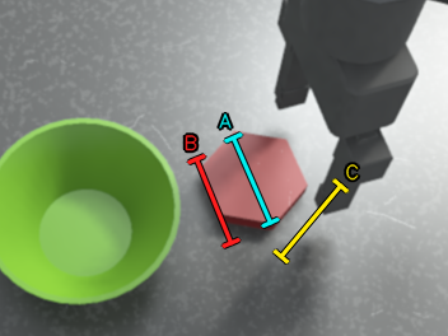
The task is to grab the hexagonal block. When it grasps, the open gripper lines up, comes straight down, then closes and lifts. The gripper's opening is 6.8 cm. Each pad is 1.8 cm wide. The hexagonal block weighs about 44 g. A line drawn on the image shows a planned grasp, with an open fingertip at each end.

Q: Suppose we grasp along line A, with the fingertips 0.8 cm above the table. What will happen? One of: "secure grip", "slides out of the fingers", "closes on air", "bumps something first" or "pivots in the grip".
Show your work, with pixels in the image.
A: Open fingertips: (233, 137) and (270, 222)
Way in: a finger hits the hexagonal block at (240, 131).
Answer: bumps something first
